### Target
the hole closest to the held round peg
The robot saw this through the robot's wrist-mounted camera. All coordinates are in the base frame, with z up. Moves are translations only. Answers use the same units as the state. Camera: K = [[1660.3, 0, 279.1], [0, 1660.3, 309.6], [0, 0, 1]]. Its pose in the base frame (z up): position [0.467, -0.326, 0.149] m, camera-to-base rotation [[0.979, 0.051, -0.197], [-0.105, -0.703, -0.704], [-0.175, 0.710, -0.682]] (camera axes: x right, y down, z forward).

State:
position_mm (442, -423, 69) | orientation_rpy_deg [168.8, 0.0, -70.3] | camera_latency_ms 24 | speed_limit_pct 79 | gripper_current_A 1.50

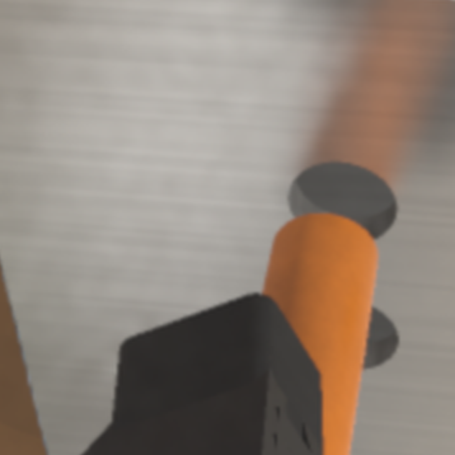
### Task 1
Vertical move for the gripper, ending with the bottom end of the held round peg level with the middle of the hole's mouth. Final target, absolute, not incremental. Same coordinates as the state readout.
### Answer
(442, -423, 66)
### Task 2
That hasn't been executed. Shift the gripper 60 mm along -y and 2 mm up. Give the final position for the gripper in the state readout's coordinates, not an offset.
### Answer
(442, -483, 71)
